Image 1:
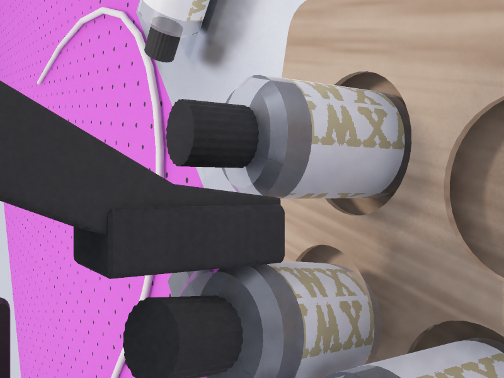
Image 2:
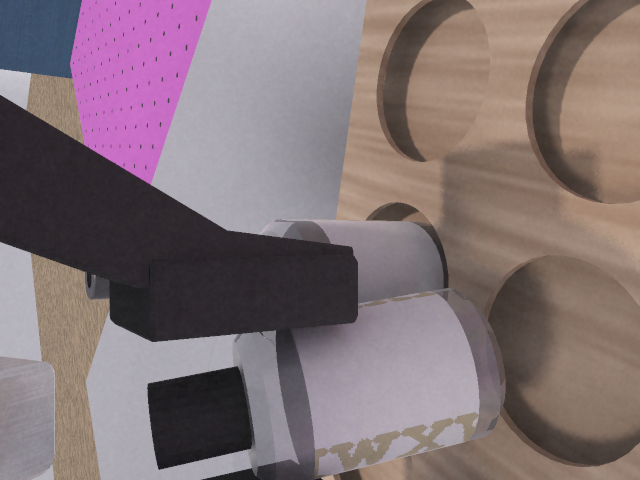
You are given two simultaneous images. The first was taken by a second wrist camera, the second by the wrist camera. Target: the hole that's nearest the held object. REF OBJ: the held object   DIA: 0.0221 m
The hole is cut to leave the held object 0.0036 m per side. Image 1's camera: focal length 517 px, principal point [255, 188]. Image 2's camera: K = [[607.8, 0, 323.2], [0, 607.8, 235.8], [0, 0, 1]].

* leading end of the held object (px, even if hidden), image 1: [334, 320]
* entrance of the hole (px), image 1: [325, 311]
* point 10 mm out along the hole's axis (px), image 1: [288, 317]
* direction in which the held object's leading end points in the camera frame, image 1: [0.62, 0.14, 0.77]
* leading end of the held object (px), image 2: [472, 358]
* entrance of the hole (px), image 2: [557, 358]
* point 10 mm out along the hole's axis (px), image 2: [509, 366]
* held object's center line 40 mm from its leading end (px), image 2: [204, 415]
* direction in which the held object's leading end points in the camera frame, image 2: [0.96, -0.14, 0.25]
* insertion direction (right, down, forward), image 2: [0.84, 0.00, 0.54]
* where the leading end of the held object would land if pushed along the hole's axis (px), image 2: [501, 354]
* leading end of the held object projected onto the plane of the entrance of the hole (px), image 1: [357, 316]

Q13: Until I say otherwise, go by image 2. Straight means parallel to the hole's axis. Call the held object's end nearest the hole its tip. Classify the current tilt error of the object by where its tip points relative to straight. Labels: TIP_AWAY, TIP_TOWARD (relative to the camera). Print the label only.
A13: TIP_TOWARD

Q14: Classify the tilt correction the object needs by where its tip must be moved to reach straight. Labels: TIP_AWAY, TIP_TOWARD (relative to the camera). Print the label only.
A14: TIP_AWAY

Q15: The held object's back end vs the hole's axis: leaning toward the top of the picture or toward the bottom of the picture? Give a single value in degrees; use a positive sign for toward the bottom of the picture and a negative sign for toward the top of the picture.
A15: 3

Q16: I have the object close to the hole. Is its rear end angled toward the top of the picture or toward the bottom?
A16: Bottom

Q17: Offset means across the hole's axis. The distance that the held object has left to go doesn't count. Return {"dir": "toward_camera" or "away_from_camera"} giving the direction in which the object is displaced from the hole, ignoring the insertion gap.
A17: {"dir": "away_from_camera"}

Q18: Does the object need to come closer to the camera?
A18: Yes.
